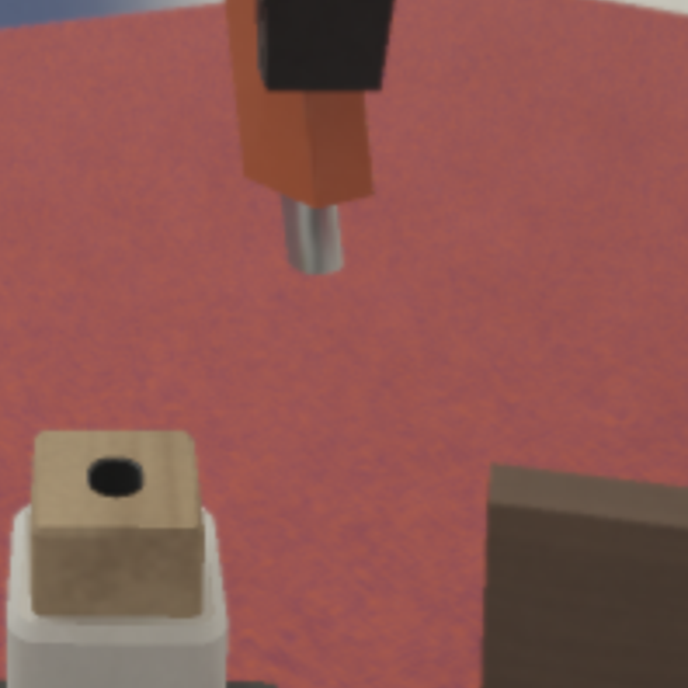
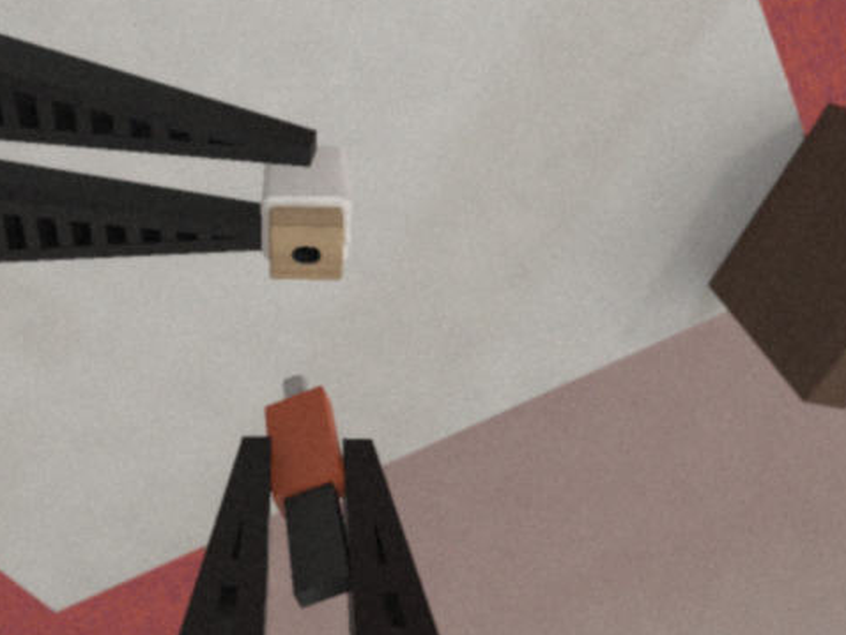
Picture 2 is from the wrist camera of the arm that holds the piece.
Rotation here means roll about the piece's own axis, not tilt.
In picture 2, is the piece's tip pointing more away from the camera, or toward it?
away
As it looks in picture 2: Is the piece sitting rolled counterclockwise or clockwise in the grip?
counterclockwise
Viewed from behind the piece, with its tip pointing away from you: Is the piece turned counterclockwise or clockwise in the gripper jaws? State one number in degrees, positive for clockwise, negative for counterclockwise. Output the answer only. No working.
-23
